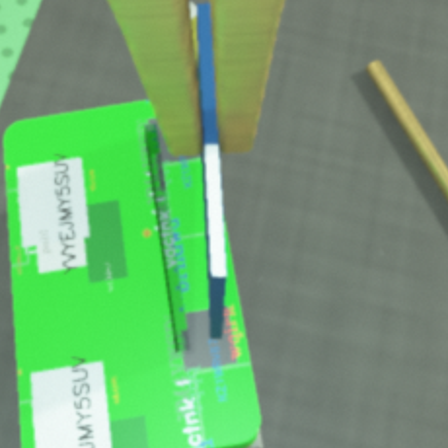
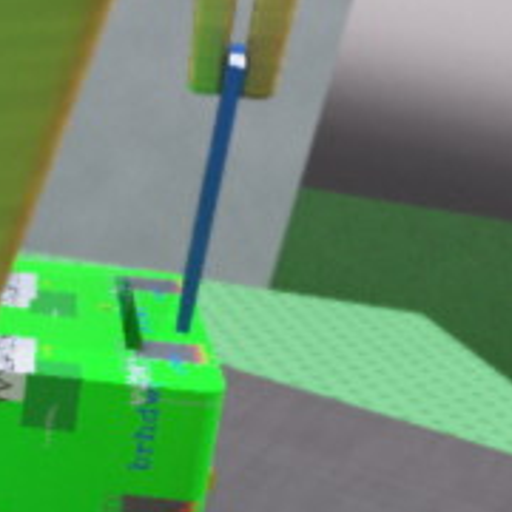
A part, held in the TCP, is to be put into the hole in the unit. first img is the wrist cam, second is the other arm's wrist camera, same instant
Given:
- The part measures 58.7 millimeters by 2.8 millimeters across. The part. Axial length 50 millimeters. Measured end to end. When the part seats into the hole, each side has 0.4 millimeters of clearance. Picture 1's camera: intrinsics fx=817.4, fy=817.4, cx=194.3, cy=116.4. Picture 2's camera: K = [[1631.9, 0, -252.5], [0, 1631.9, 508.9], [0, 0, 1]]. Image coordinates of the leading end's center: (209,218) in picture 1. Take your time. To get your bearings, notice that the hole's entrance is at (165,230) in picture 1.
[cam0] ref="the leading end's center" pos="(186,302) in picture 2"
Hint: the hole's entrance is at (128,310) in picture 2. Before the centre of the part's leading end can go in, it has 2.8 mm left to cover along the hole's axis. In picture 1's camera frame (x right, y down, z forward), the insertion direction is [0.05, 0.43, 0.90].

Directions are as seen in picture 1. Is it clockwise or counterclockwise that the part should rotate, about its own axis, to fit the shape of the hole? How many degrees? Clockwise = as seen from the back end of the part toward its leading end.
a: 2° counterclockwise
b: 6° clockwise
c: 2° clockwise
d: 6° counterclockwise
d

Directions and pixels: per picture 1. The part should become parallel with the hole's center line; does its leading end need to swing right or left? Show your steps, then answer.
Leading end at (209,218)
30 mm back along its center line: (210,169)
If it were straight, that would be at (204,174)
The difference has a component of 6.1 px right
At about 4.67 px/mm, that's 6.1 / 4.67 = 1.3 mm
Its back end leans asin(1.3 / 30) = 2° that way, so its leading end points left
Answer: Right

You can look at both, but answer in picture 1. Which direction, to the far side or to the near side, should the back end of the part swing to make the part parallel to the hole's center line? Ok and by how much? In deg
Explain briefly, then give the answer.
If it were straight, the part would be seen about 18° from end-on
It's seen about 20° from end-on
Its back end leans 20 - 18 = 2° to the far side, so its leading end points to the near side
Answer: Near side, 2°
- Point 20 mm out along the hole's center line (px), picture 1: (157,203)
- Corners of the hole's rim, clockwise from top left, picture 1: (142,125), (156,123), (190,349), (175,352)
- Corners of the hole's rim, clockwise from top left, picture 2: (113,275), (130,277), (145,351), (125,349)
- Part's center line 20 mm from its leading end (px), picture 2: (206,205)
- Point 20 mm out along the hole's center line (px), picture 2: (142,214)
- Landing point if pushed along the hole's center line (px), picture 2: (183,315)
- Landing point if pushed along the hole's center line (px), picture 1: (210,222)

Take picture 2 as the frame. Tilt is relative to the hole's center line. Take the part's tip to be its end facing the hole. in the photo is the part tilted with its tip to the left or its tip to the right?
left

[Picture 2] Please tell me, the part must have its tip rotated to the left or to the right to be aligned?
To the right.
